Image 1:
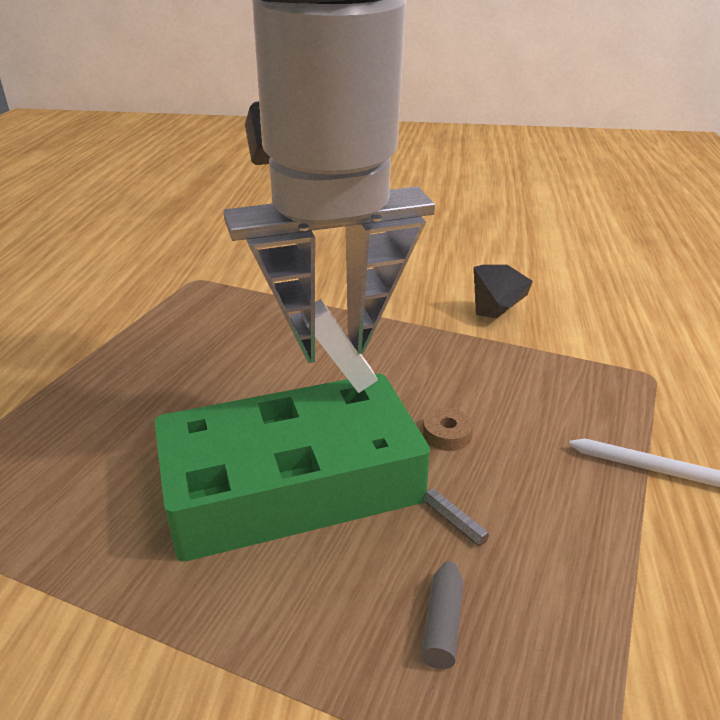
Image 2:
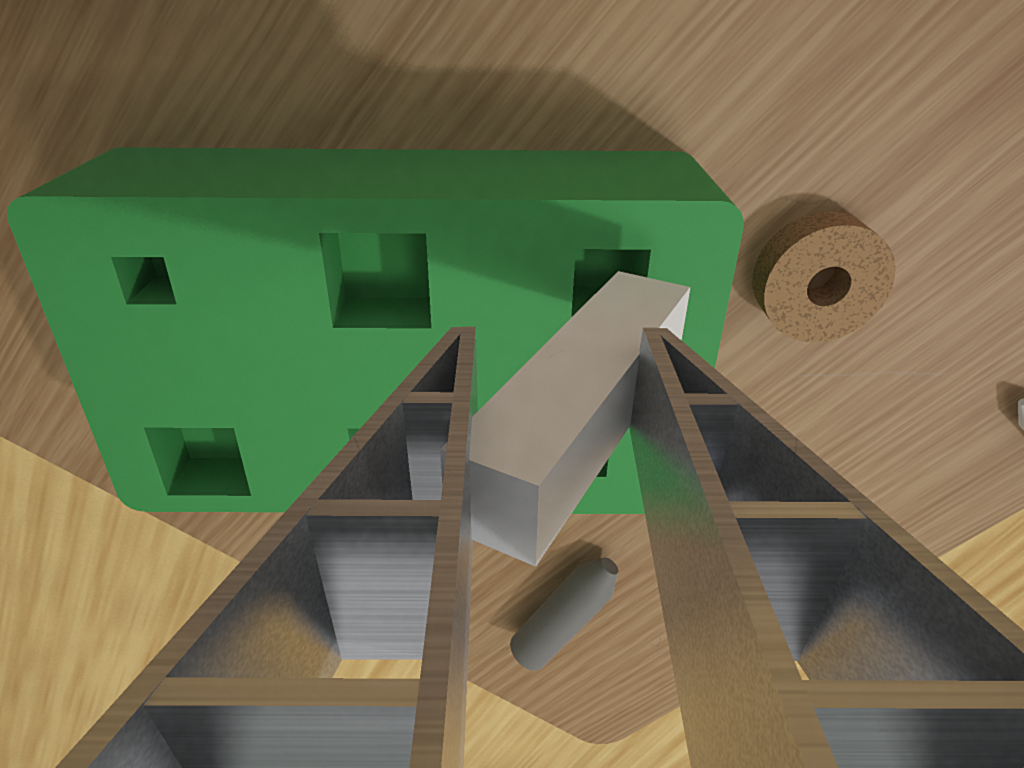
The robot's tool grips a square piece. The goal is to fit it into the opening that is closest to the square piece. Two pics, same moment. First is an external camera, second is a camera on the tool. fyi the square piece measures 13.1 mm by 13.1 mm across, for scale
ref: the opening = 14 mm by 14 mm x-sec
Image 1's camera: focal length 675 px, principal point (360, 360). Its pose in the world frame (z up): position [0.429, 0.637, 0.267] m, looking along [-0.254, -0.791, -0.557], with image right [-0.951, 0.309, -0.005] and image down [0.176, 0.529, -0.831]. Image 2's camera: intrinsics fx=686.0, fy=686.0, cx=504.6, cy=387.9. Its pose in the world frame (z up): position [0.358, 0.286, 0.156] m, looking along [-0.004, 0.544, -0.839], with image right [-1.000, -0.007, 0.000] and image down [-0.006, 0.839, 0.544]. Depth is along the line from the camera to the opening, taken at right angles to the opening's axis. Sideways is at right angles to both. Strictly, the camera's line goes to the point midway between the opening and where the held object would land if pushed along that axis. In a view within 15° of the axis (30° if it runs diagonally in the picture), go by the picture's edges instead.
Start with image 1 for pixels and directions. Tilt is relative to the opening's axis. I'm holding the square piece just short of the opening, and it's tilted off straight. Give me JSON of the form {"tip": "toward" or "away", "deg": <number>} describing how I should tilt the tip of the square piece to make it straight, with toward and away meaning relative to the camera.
{"tip": "toward", "deg": 11}
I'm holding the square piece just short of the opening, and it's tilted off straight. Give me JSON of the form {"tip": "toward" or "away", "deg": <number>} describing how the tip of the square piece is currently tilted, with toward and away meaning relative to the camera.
{"tip": "away", "deg": 11}
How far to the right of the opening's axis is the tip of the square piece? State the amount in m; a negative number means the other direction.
0.006
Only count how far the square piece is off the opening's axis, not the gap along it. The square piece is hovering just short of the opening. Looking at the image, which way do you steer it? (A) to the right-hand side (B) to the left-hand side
B
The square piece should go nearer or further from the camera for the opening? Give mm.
Nearer, 1 mm.
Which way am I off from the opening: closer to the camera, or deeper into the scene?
Deeper into the scene.
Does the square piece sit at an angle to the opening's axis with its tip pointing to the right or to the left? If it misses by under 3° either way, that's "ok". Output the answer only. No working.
Right
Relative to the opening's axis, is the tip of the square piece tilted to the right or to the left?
Right
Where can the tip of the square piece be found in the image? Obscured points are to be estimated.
(364, 379)
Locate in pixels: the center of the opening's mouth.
(354, 394)
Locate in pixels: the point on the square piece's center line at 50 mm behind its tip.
(320, 321)
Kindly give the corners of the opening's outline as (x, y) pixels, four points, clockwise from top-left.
(339, 390), (362, 385), (369, 399), (346, 404)
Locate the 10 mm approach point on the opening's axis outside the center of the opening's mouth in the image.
(354, 380)
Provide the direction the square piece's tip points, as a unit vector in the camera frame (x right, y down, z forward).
[0.46, 0.63, 0.63]
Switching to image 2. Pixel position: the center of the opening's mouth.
(610, 284)
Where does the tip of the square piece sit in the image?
(649, 312)
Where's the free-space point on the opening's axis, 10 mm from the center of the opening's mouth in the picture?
(617, 307)
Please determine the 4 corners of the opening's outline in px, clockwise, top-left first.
(575, 249), (651, 249), (642, 317), (571, 316)
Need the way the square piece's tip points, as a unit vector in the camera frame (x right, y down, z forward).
[0.49, -0.49, 0.72]
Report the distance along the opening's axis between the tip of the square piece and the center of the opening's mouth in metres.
0.010 m
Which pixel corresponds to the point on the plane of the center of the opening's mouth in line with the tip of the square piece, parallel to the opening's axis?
(639, 289)
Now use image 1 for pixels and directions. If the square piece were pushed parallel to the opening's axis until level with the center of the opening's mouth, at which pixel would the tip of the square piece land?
(364, 394)
